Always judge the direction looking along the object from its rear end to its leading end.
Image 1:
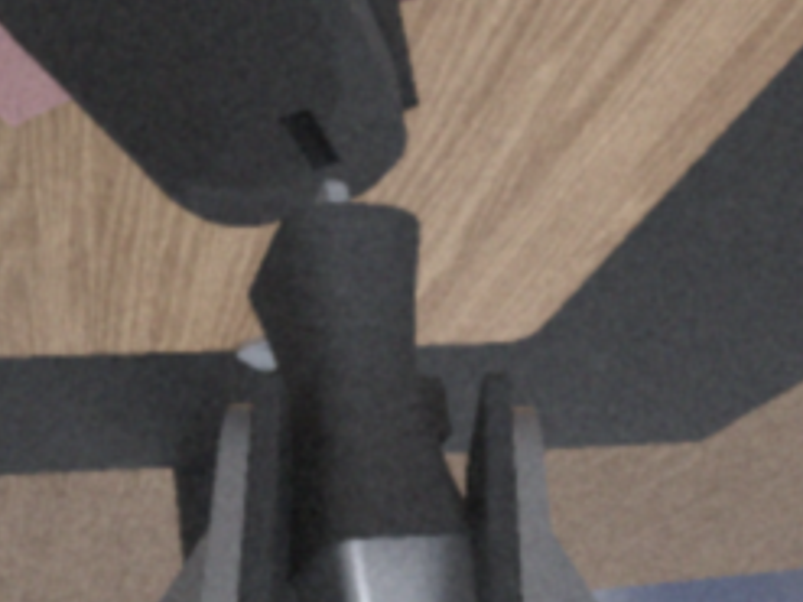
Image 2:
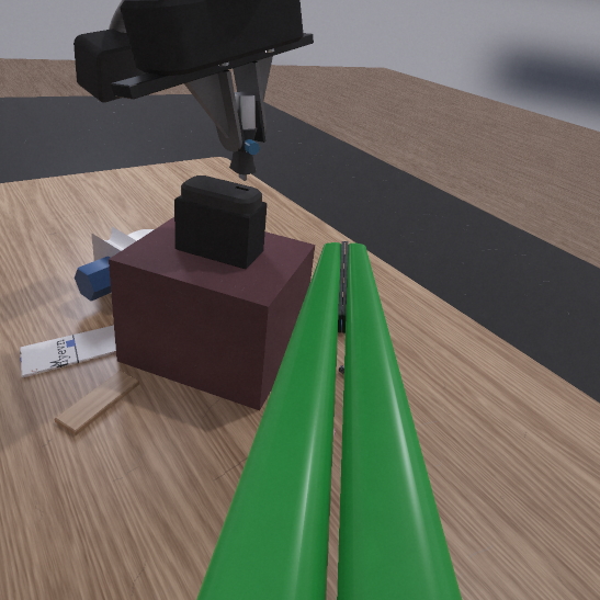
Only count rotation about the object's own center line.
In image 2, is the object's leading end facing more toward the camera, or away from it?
away
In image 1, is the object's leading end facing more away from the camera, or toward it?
away
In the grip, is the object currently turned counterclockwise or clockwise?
clockwise
